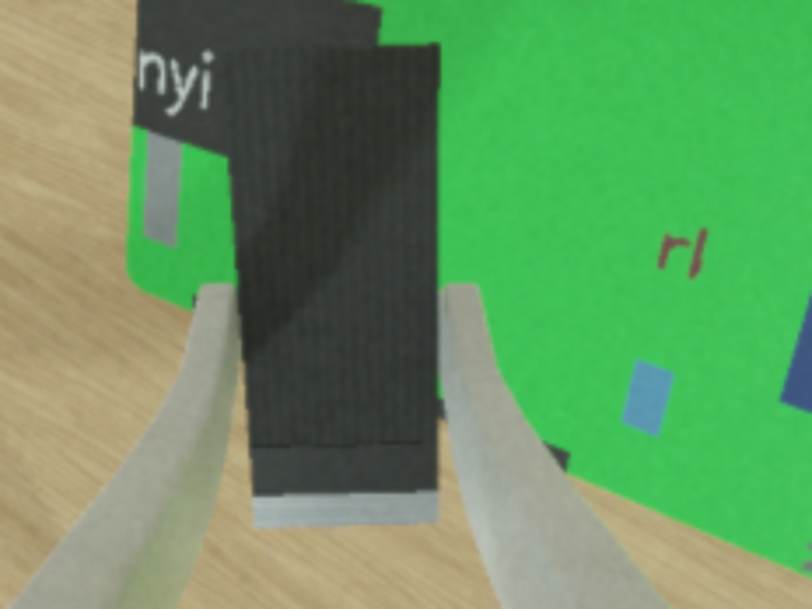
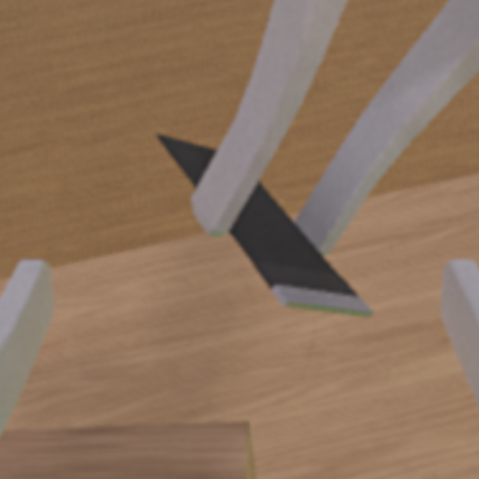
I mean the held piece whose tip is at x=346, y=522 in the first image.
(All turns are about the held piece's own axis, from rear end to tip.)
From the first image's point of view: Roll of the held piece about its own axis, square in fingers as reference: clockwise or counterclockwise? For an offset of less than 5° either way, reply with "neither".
neither
